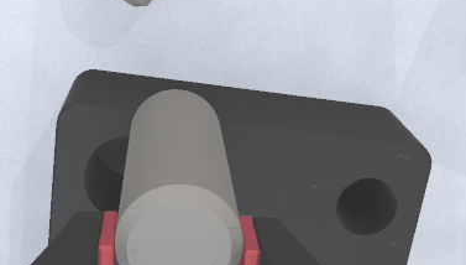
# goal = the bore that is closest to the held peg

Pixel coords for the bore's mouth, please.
(130, 180)

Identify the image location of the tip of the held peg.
(175, 131)

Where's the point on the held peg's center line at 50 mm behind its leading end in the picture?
(178, 215)

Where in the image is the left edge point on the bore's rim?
(83, 177)

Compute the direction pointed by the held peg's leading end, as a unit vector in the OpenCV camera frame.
[-0.08, -0.39, 0.92]

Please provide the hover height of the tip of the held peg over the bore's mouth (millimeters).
1.7 mm

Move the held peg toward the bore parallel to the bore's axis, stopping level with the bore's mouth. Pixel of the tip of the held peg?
(175, 128)

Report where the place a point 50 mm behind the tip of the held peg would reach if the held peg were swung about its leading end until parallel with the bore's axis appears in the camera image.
(178, 215)

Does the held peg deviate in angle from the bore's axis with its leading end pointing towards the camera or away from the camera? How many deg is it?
0°

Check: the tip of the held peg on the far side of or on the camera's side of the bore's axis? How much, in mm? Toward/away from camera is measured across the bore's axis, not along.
camera's side, 13.2 mm

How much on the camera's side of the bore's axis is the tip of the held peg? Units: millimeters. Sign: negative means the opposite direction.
13.2
